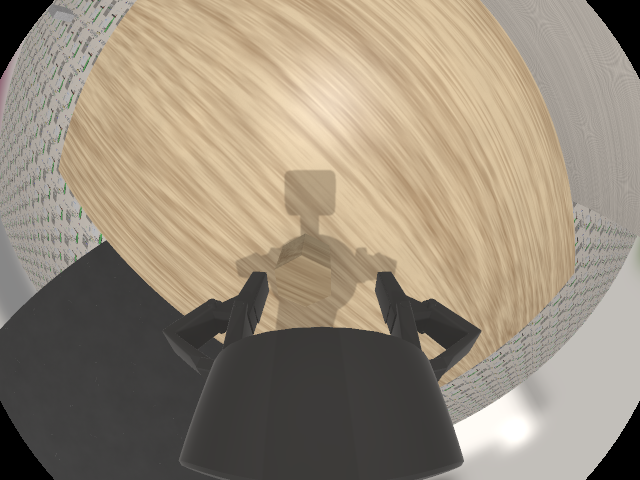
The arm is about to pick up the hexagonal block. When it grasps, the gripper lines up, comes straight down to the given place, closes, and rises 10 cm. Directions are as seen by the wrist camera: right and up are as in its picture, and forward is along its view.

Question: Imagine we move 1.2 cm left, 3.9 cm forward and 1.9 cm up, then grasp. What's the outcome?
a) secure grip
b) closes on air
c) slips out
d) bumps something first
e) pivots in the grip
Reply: c
